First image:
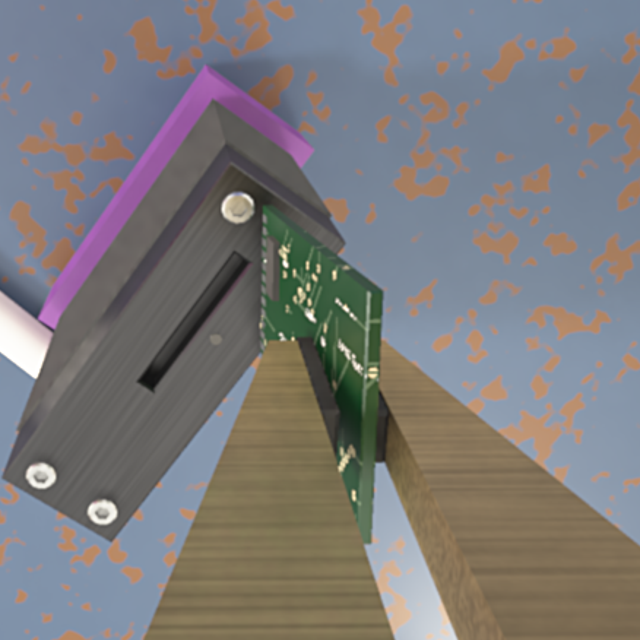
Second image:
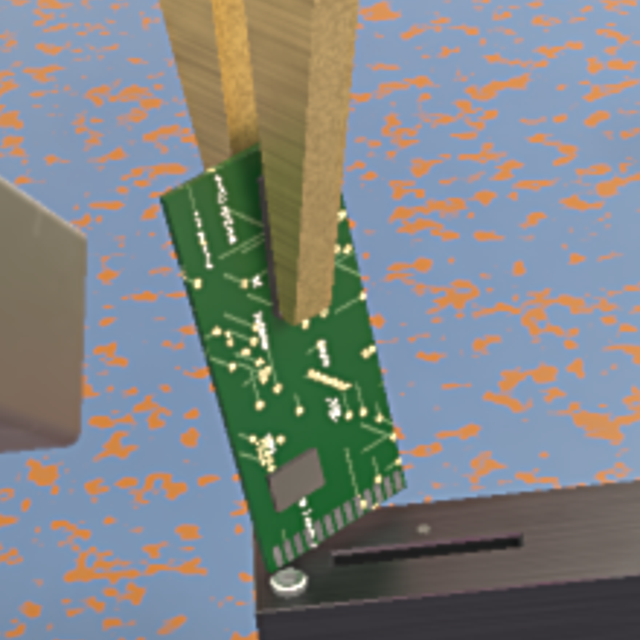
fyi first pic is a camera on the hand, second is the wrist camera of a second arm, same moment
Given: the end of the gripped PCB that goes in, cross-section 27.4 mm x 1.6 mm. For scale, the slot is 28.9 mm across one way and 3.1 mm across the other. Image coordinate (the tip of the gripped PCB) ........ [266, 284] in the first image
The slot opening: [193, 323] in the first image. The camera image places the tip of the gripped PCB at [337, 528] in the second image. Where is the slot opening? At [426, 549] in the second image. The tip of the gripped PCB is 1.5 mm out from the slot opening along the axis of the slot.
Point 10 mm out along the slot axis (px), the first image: [194, 345]
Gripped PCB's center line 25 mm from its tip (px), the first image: [295, 323]
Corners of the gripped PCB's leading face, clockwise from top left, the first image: [262, 205], [272, 205], [269, 361], [260, 361]
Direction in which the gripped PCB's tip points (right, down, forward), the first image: [-0.09, -0.22, 0.97]
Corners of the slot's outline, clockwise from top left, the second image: [332, 552], [519, 533], [521, 545], [333, 564]
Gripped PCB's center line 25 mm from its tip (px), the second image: [302, 392]
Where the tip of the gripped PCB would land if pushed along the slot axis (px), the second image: [337, 536]
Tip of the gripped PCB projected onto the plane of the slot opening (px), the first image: [265, 282]
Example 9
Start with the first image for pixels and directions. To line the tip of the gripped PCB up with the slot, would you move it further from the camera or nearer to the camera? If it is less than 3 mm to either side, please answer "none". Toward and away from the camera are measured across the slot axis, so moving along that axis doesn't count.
Further
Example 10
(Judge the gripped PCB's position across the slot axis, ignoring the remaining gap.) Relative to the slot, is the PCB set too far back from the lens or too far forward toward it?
Too far forward toward the lens, 5.6 mm.
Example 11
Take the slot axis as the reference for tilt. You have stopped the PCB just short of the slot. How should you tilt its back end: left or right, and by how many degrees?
Left, 5.1°
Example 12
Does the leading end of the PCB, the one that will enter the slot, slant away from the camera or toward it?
away
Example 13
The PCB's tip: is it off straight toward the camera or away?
Away, by 4.7°.
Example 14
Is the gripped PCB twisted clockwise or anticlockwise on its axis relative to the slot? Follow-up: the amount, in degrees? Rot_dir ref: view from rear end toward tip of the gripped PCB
35.0° anticlockwise
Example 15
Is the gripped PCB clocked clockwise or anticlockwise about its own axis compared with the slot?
Anticlockwise
